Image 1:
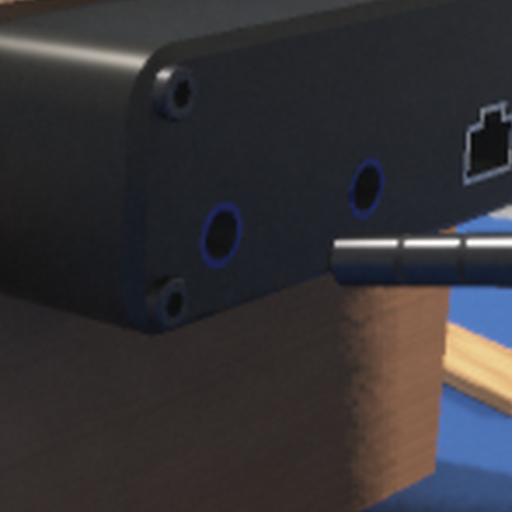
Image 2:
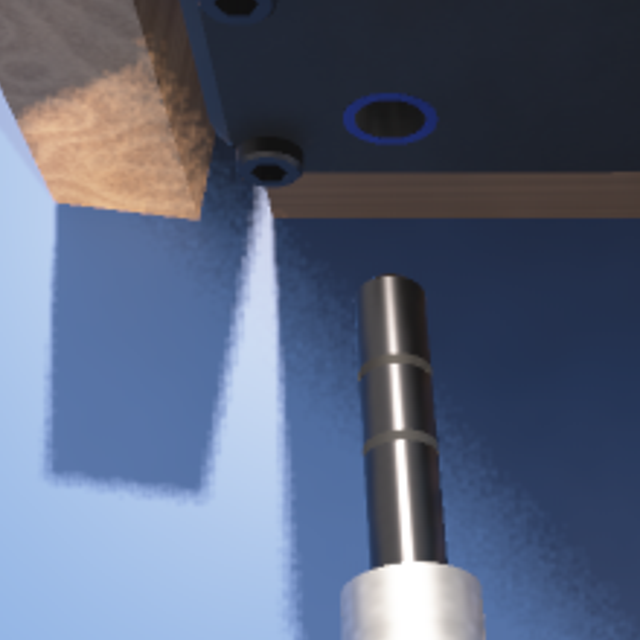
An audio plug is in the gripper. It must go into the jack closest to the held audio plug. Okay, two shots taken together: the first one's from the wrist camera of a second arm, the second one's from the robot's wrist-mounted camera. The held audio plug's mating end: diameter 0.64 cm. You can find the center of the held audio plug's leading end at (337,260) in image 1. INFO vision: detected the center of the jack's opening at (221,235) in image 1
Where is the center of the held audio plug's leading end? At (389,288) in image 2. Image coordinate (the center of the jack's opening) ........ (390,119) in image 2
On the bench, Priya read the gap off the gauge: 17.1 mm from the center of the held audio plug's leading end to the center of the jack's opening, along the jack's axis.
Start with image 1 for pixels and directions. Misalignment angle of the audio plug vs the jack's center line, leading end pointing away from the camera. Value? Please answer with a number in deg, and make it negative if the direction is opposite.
-1
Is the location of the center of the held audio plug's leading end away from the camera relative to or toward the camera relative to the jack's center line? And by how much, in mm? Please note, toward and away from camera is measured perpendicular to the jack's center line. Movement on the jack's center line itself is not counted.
0.0 mm
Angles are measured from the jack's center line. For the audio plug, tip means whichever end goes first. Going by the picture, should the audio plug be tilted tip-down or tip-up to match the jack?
tip-up
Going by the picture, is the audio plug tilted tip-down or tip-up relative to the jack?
tip-down
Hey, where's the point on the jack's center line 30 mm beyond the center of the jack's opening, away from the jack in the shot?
(434,281)
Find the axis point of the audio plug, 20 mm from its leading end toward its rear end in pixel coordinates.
(498,260)
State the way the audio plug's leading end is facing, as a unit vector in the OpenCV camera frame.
[-0.69, -0.02, 0.72]
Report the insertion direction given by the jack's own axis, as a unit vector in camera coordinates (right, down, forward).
[-0.66, -0.22, 0.72]
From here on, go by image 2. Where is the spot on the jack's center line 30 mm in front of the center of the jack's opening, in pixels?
(387,424)
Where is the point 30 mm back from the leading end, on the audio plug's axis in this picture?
(410,593)
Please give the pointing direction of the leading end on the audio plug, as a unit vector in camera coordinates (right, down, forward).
[-0.06, -0.89, 0.44]
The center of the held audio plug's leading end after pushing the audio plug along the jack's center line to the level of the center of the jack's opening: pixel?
(390,119)
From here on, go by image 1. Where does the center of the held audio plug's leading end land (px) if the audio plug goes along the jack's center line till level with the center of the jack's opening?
(221,235)
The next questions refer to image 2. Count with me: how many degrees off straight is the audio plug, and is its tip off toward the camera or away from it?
11 degrees, away from the camera.
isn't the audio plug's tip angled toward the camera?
no
